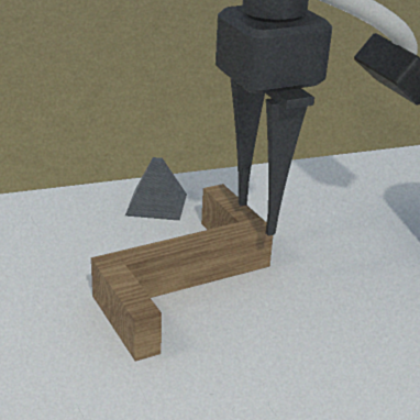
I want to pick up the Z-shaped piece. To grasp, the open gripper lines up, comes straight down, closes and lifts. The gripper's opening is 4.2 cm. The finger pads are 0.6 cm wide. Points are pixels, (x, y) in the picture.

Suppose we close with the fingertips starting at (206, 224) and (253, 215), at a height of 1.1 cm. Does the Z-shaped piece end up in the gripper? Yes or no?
Yes
